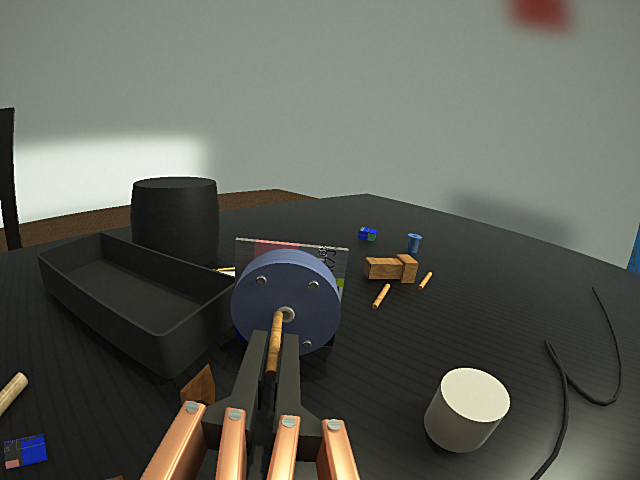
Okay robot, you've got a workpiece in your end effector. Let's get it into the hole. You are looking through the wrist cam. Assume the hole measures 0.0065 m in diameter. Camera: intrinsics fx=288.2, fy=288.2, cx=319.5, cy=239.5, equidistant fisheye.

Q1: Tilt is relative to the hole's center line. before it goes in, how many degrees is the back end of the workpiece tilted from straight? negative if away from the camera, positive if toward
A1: +3°

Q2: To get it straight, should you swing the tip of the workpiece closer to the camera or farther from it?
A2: closer

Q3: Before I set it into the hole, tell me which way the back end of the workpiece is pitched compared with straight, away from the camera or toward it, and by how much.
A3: Toward the camera by 3°

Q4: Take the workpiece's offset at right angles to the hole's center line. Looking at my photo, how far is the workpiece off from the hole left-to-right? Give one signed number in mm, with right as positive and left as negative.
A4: -4.1 mm
